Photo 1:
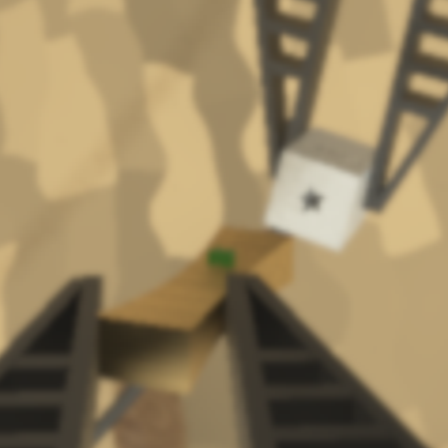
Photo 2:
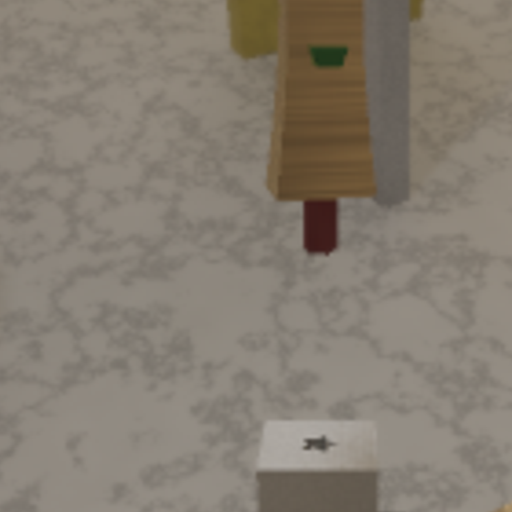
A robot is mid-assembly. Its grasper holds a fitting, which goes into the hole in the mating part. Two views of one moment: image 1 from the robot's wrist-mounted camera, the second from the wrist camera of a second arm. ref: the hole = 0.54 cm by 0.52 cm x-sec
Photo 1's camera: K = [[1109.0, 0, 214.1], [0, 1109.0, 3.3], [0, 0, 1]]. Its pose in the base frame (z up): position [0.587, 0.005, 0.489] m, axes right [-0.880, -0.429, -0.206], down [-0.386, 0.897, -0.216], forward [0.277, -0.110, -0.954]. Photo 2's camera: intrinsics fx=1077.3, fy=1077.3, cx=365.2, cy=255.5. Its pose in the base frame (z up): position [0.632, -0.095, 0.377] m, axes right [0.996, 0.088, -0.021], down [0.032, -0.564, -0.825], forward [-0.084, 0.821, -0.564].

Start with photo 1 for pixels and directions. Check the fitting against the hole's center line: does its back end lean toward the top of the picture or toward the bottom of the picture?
up

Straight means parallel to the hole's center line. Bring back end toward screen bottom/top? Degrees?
Toward screen bottom, 3°

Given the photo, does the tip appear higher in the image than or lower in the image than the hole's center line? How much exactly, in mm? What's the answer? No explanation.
0.0 mm

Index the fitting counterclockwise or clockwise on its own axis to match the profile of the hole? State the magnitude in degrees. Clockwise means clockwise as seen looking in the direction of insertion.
Unclear from this view: probably between 25° clockwise and 13° counterclockwise. I'd look again from closer, or from another side.

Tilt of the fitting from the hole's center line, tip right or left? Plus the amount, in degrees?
left, 1°

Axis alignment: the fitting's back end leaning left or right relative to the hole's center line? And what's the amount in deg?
right, 1°

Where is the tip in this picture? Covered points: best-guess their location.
(270, 242)

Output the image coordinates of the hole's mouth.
(311, 200)

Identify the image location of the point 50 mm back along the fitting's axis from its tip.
(159, 338)

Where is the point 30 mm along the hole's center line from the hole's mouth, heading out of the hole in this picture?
(265, 248)

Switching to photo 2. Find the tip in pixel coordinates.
(320, 251)

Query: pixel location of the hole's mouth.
(319, 443)

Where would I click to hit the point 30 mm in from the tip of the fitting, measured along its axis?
(320, 9)

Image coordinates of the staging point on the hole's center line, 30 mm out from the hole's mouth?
(318, 224)

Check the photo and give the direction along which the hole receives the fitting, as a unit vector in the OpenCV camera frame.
[-0.01, 0.97, 0.26]

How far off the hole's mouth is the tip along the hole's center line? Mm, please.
26.5 mm

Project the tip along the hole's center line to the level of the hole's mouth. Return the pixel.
(320, 443)

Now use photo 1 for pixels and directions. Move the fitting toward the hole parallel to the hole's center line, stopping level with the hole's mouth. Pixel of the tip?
(310, 200)
